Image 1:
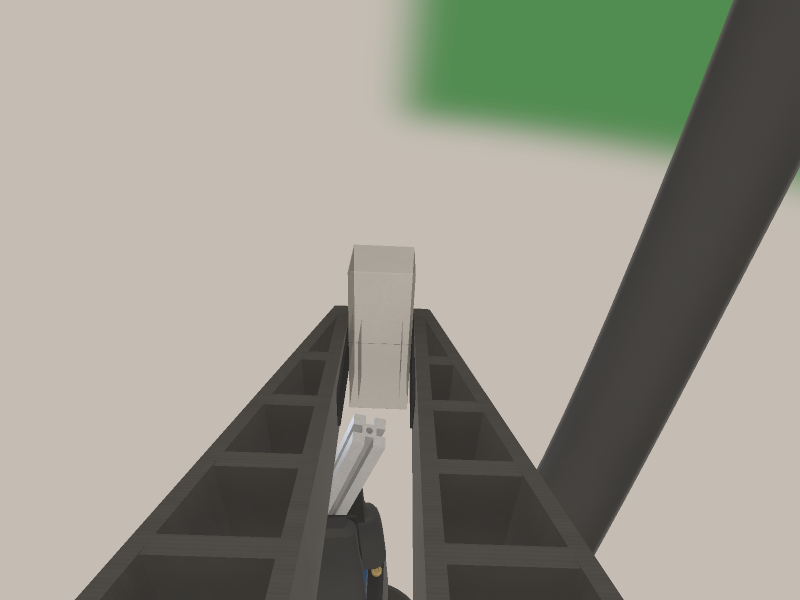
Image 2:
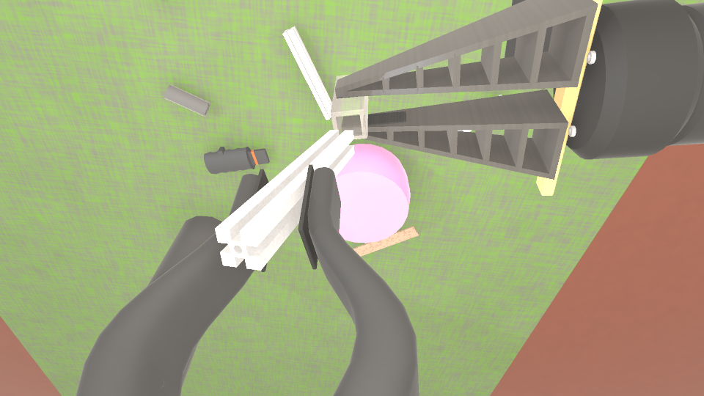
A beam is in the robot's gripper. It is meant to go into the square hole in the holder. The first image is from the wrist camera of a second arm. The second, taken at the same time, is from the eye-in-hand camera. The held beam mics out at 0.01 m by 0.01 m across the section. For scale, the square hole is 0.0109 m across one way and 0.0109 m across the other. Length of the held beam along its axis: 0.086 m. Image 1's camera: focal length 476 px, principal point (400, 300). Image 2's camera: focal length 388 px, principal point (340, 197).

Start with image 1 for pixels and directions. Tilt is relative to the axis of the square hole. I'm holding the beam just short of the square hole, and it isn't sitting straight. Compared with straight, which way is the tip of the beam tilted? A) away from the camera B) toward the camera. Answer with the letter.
B
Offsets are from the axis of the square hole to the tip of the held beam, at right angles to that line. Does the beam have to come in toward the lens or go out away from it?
in
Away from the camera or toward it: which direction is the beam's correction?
Toward the camera.
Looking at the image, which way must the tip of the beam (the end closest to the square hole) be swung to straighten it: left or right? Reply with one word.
left
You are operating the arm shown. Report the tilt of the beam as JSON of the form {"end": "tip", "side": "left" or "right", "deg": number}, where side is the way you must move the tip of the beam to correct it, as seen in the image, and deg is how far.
{"end": "tip", "side": "left", "deg": 16}
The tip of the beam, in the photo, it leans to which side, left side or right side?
right
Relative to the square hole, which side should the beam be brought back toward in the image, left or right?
Right
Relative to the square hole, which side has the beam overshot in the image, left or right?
Left
